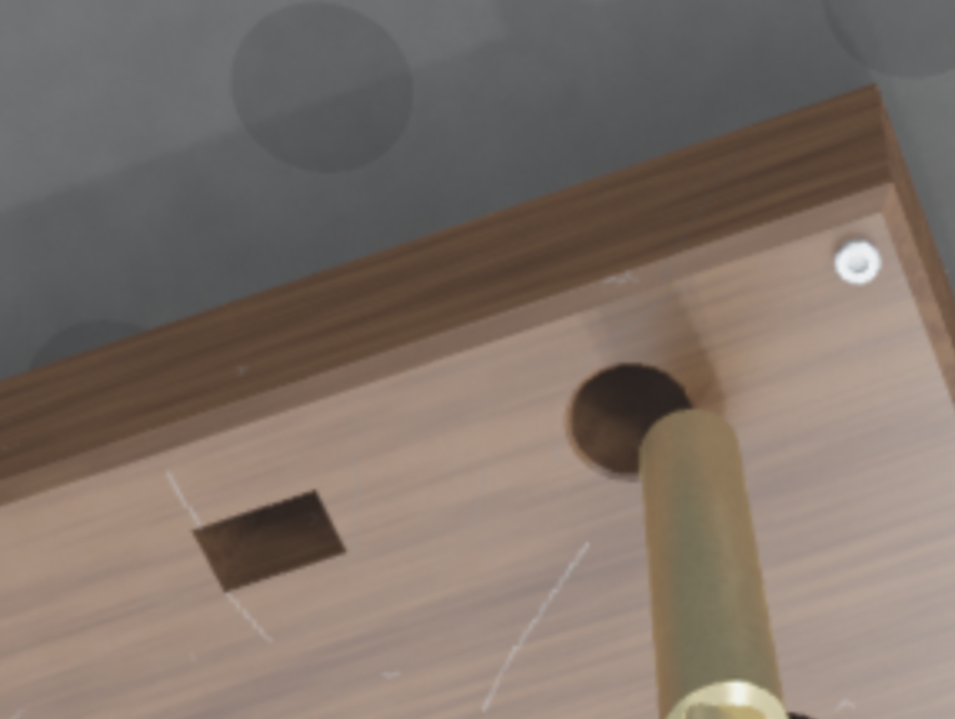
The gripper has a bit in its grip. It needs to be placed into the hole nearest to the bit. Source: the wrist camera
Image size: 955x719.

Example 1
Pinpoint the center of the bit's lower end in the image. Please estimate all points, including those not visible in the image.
[689, 447]
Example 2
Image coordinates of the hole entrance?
[631, 423]
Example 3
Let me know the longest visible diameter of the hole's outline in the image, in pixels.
125 px
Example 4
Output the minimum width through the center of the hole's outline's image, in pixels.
110 px
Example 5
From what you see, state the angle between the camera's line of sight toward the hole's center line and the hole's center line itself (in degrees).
32°
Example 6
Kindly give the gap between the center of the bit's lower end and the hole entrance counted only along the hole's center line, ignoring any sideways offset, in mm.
3.8 mm
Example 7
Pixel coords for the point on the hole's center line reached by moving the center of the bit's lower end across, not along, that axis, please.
[627, 444]
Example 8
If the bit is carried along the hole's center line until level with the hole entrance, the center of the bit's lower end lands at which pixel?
[691, 425]
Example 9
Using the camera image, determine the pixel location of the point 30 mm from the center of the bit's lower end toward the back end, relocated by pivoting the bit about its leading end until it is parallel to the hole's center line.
[665, 666]
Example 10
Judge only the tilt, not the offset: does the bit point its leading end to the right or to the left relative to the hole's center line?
left
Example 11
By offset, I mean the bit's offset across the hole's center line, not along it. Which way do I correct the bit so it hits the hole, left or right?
left
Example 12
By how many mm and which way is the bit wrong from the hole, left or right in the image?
5.9 mm right
